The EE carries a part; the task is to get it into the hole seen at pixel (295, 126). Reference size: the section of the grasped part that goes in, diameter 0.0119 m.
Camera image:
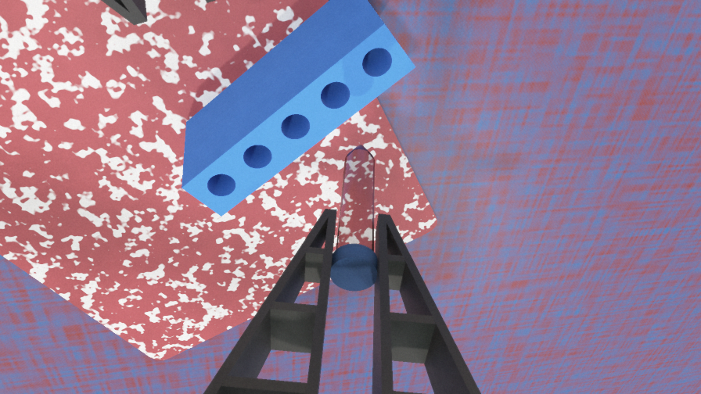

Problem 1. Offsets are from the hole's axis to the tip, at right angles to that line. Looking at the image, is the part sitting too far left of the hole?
No
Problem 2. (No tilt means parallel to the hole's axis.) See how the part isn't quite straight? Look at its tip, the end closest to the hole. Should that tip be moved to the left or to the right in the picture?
Left
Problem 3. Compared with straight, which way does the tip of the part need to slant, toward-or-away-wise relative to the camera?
Toward the camera
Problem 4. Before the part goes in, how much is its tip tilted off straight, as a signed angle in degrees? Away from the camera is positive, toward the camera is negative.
+5°
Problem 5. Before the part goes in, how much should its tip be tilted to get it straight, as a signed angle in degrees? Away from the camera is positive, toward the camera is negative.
-5°
